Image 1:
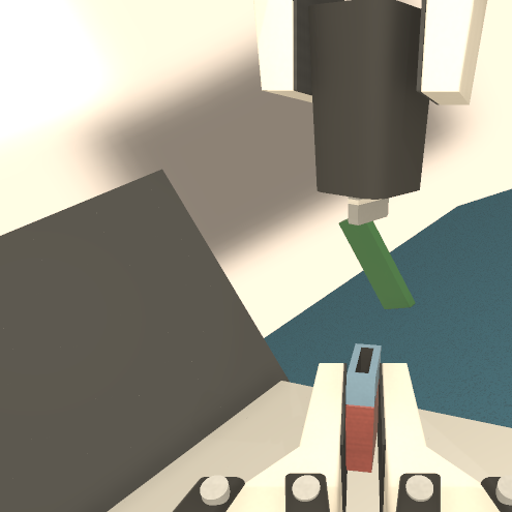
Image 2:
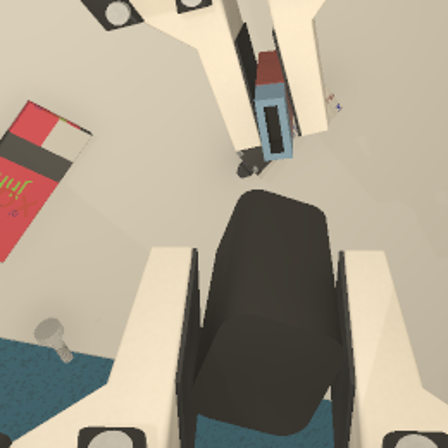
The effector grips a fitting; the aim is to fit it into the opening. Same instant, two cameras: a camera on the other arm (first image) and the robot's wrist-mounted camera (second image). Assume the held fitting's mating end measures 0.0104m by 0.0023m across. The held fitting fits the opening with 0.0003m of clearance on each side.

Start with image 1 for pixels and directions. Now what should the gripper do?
Roll the fitting 28.3° counterclockwise, as seen from its tail end. Then guide it straight in.

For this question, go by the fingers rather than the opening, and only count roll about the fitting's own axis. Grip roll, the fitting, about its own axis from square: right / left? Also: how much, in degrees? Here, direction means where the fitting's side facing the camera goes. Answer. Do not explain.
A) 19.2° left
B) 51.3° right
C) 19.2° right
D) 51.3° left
A

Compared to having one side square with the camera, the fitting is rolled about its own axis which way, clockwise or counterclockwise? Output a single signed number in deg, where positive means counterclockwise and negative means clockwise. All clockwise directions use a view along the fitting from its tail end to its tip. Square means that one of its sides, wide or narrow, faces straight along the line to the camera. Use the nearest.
-34.0
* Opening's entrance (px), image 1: (364, 359)
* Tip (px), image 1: (368, 220)
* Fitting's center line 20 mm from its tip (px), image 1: (372, 109)
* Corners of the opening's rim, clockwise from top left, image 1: (361, 347), (373, 348), (368, 373), (354, 372)
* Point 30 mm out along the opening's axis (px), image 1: (369, 222)
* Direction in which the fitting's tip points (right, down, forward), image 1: [-0.03, 0.94, 0.34]
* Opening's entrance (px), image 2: (274, 130)
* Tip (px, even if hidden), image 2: (271, 218)
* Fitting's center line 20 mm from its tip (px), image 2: (268, 298)
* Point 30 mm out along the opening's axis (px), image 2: (270, 217)
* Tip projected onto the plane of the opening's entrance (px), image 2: (274, 129)
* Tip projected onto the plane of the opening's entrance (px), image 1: (364, 359)

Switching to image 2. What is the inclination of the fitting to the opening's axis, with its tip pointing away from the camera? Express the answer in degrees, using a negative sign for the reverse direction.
-0.2
